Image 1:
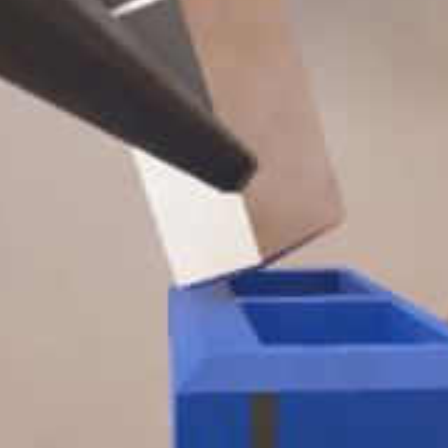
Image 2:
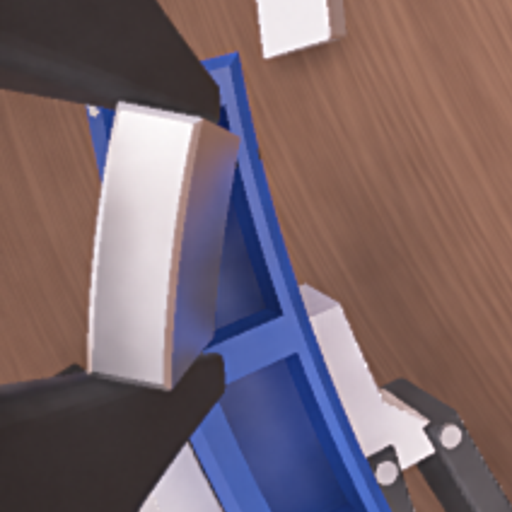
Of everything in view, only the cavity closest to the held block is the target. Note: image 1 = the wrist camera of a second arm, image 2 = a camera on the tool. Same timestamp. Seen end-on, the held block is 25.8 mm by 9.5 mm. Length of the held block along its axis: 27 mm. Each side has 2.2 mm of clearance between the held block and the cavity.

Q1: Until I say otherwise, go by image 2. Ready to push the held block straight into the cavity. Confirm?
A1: No. Tilt the held block's rear end 16.8 degrees to the right and 5.5 degrees toward the top of the picture, pivoting on its leading end. Roll it 27.2 degrees anticlockwise, as seen from its rear end. Move the held block 2.3 mm to the right. Then push it straight in.
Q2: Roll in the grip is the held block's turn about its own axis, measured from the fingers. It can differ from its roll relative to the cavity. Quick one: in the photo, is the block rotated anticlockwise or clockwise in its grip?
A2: It's rotated clockwise in its grip.
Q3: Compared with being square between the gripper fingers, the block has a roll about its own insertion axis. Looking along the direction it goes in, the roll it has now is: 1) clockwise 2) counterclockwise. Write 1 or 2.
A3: 1
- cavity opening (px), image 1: (292, 282)
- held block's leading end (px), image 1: (269, 255)
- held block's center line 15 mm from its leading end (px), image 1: (226, 115)
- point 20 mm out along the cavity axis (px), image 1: (293, 85)
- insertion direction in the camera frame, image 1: [0.02, 0.96, 0.28]
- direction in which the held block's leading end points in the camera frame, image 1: [0.32, 0.91, 0.26]
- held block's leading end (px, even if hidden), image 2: (192, 231)
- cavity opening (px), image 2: (206, 226)
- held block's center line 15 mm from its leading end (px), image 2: (165, 239)
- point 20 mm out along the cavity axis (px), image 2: (222, 219)
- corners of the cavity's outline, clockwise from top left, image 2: (134, 131), (225, 104), (284, 315), (198, 352)
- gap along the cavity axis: 2.9 mm
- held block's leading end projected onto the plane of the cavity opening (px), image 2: (191, 232)
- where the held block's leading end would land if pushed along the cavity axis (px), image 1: (269, 283)
